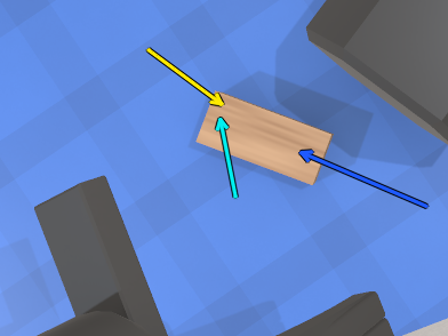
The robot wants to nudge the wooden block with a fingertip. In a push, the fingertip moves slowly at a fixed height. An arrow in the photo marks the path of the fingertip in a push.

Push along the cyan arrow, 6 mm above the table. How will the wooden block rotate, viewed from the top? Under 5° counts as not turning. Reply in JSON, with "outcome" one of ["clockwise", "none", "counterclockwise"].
{"outcome": "clockwise"}
